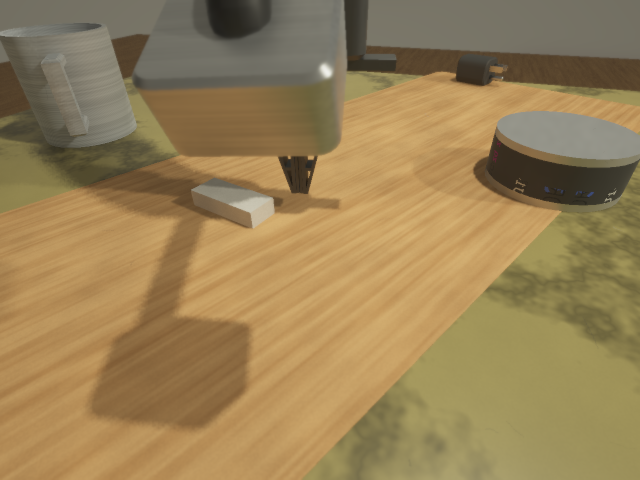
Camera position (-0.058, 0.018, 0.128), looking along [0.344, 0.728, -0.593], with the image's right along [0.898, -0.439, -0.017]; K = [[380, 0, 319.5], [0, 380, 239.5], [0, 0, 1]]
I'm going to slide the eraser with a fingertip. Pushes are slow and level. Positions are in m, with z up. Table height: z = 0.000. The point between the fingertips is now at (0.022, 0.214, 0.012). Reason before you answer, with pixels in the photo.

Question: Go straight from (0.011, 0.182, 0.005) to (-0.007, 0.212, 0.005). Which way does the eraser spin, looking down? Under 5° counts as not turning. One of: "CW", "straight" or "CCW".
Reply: Center of mass: (232, 201)
Path: (306, 229) to (259, 212)
The line of the push goes through the center of mass.
That leaves almost no lever to turn it.
Answer: straight
